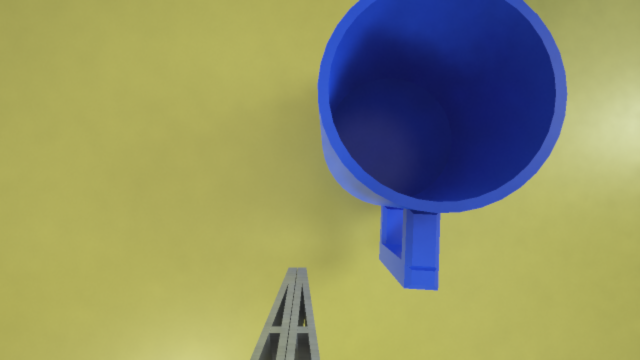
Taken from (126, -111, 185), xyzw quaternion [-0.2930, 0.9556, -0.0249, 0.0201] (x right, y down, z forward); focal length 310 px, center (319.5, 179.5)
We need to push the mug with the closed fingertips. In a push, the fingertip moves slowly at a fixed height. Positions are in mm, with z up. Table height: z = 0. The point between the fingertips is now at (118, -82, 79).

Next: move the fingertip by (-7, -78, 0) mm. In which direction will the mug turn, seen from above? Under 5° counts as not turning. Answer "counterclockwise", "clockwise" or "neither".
neither

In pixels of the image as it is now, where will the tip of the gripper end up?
(442, 104)

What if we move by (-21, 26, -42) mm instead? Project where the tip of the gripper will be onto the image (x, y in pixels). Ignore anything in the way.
(313, 332)
